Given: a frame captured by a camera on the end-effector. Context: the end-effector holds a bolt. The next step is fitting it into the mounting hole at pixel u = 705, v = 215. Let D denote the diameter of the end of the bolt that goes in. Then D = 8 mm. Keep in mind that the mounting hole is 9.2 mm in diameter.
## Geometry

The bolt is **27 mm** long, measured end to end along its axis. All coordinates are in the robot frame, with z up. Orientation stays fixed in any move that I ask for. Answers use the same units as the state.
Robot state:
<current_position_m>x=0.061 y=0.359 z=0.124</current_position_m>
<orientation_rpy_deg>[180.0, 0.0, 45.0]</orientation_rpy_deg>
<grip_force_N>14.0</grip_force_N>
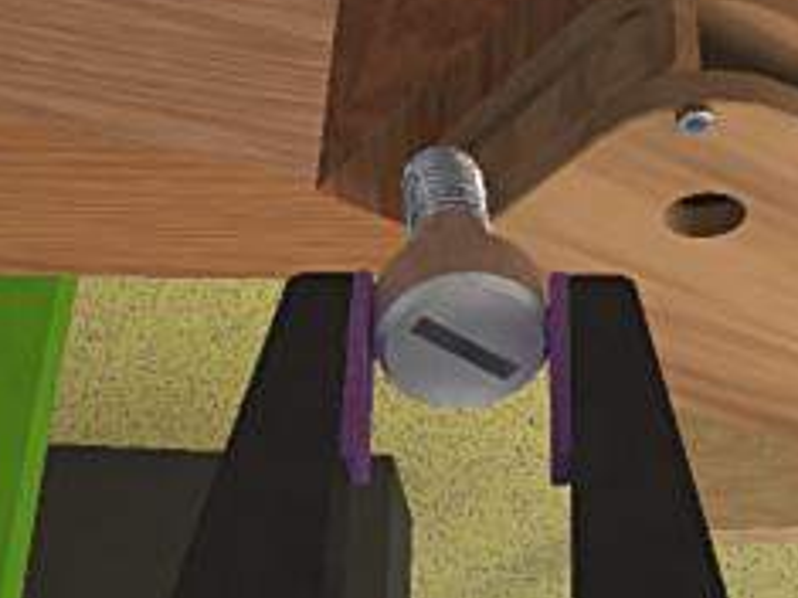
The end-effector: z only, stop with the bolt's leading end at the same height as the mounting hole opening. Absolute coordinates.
x=0.061 y=0.359 z=0.121
